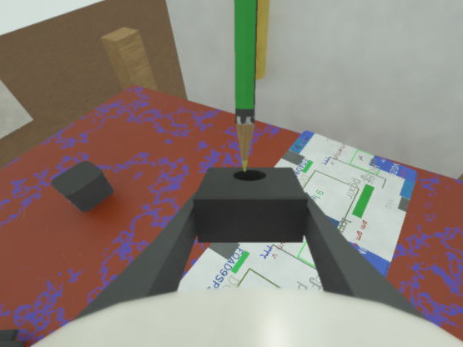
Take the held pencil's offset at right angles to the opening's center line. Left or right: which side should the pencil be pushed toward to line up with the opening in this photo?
right
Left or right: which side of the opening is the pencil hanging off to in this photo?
left
